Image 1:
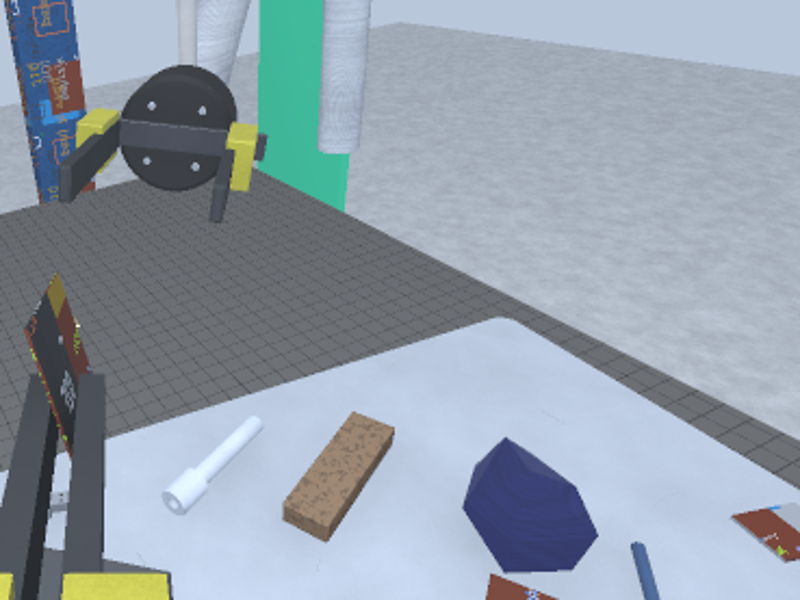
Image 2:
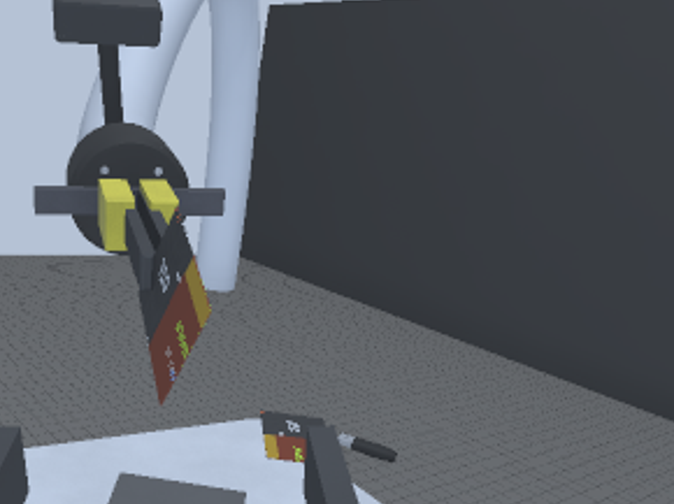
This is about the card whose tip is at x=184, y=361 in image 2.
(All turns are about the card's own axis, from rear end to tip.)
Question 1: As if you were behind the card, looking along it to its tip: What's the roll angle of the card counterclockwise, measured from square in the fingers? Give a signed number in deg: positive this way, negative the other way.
18
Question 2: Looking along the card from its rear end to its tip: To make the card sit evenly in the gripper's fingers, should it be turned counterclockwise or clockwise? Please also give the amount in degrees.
clockwise, 18°
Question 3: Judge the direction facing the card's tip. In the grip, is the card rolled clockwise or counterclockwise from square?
clockwise
